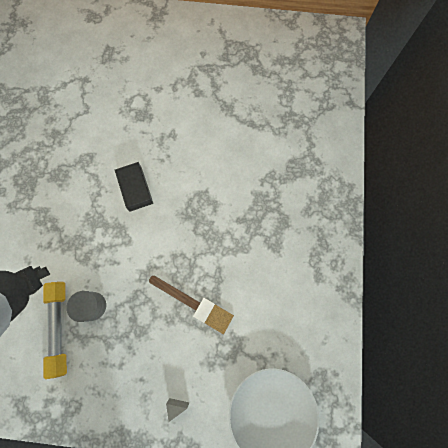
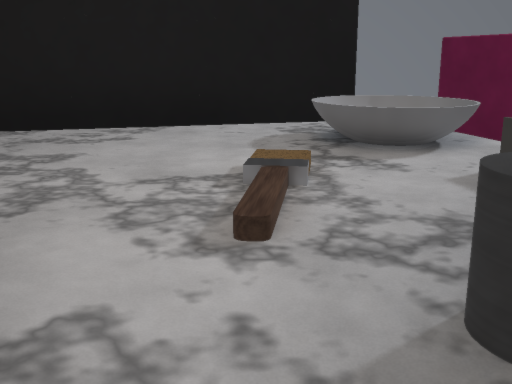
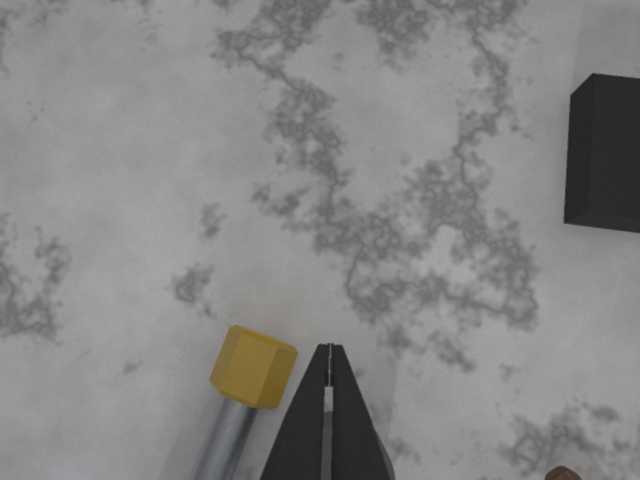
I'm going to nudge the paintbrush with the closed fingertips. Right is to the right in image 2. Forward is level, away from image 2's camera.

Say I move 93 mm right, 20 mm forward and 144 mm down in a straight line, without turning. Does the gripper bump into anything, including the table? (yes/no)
yes
